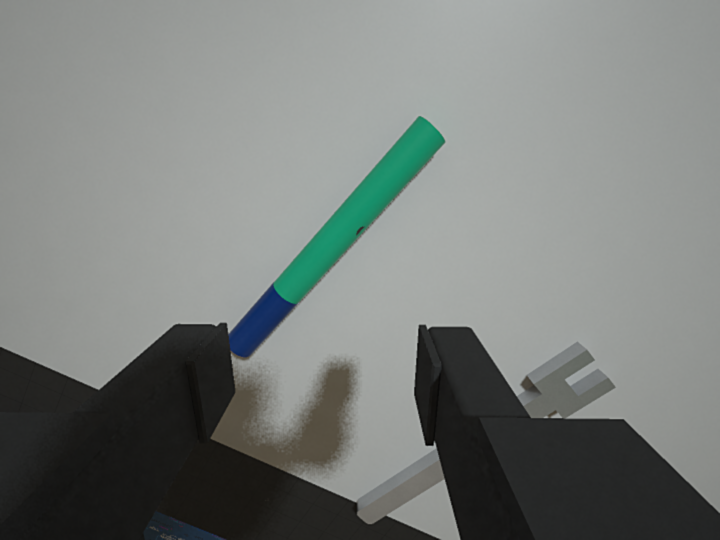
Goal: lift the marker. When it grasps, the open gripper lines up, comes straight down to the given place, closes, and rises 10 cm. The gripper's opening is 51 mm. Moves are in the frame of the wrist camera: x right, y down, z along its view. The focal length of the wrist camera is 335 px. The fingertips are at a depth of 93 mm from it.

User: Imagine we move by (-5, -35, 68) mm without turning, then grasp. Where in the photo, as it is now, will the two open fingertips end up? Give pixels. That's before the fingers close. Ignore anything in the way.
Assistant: (276, 247) and (382, 248)

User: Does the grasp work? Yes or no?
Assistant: Yes

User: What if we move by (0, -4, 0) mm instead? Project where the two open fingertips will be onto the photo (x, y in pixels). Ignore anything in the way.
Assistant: (232, 343) and (415, 345)

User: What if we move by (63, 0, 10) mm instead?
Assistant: (448, 349) and (615, 351)

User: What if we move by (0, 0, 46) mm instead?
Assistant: (274, 329) and (397, 330)

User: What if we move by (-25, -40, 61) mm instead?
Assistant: (228, 236) and (338, 237)

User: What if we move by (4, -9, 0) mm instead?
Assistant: (245, 327) and (428, 329)

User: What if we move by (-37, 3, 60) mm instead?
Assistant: (201, 331) and (312, 332)

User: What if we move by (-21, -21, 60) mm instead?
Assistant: (235, 277) and (346, 278)

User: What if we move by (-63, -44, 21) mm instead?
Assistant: (69, 212) and (219, 214)
